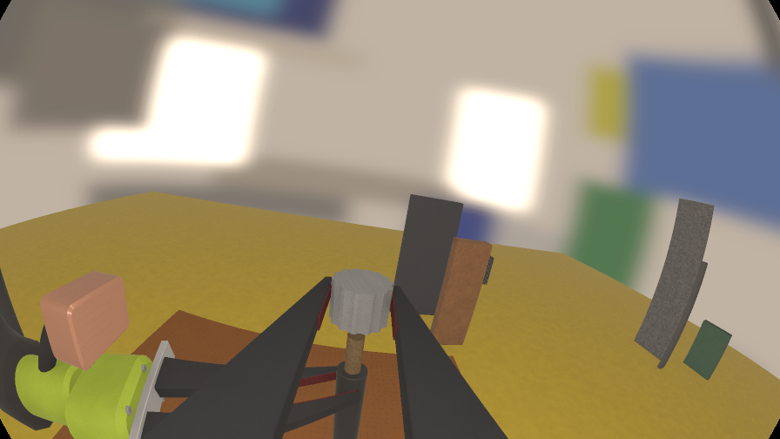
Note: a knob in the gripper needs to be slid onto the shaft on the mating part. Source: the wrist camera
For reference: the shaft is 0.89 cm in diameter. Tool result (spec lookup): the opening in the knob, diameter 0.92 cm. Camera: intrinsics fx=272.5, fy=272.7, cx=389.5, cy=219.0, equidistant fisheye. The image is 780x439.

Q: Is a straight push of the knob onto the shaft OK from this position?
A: Yes. It's lined up and straight, so push it straight on.
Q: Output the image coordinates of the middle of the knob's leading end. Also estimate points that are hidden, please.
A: (358, 318)
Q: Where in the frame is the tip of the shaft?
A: (356, 335)
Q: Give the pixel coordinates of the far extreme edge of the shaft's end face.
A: (356, 330)
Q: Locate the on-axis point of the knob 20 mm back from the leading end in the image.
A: (363, 280)
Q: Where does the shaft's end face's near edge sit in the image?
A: (355, 340)
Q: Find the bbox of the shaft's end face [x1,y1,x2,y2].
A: [347, 330, 365, 340]
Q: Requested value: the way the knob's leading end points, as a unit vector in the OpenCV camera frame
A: [-0.15, 0.97, 0.19]
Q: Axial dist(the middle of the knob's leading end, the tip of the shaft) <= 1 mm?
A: no
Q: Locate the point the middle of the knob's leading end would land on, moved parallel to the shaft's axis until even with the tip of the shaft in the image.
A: (356, 335)
